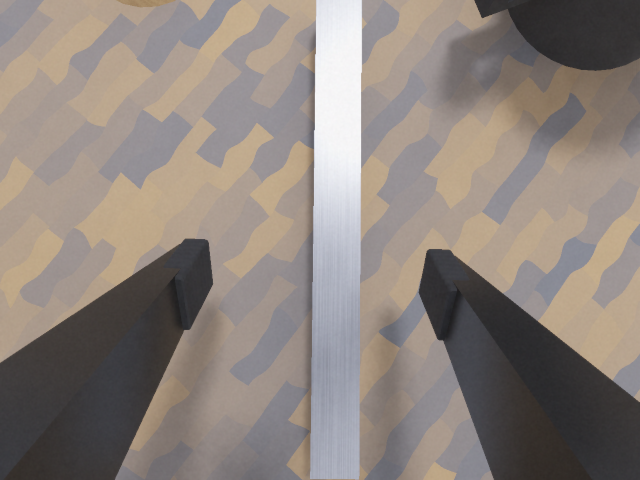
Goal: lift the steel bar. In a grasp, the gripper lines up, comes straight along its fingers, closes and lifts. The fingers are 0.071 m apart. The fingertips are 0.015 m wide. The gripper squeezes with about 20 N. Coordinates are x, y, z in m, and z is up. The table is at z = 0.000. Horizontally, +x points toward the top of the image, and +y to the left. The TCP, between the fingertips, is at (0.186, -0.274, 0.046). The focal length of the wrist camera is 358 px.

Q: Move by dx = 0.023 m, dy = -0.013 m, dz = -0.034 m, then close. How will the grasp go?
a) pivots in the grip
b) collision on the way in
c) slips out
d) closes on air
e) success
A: e

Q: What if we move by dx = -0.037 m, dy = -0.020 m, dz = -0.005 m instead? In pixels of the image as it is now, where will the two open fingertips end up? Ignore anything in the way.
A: (271, 370) and (477, 379)

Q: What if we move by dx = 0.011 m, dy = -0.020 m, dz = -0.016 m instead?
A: (276, 233) and (461, 241)
